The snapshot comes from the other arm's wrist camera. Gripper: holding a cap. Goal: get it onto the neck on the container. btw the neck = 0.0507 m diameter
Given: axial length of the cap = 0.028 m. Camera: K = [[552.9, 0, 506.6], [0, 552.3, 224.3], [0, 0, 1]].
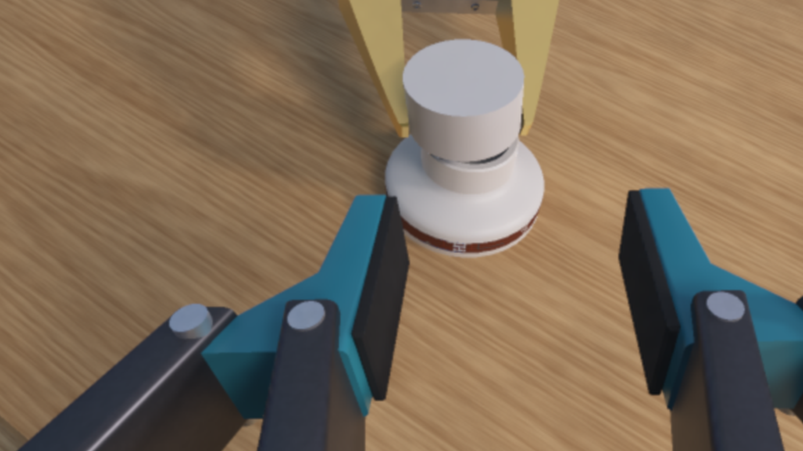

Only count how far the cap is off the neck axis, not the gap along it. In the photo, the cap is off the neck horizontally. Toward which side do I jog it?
The right side
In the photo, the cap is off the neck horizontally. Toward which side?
The left side
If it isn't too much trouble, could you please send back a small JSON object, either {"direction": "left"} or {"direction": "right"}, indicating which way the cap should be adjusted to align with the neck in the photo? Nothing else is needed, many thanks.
{"direction": "right"}
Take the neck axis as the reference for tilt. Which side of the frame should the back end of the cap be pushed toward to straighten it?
Right
